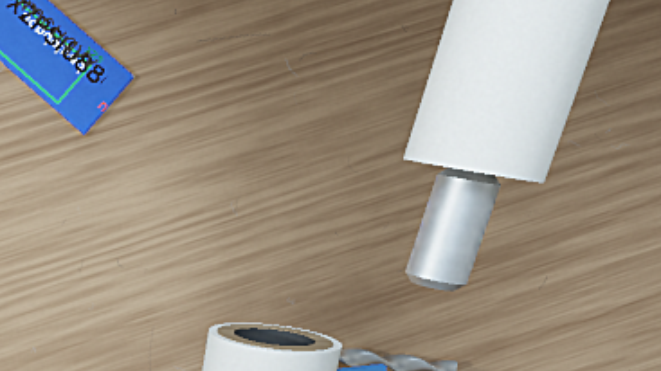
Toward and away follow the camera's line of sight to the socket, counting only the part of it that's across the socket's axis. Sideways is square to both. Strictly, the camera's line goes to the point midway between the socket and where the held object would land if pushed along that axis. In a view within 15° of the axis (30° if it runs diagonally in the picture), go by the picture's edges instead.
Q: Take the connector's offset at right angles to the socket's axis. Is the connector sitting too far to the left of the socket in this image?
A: No
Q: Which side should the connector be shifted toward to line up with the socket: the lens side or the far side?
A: the lens side
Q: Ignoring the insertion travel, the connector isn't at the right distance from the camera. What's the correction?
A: Bring it closer to the camera.
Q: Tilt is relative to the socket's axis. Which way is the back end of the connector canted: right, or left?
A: It's canted right.
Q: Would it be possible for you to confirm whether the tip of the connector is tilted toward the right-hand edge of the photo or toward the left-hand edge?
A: It is tilted toward the left-hand edge.
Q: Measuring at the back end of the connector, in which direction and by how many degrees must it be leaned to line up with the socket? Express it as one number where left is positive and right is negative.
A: +6°
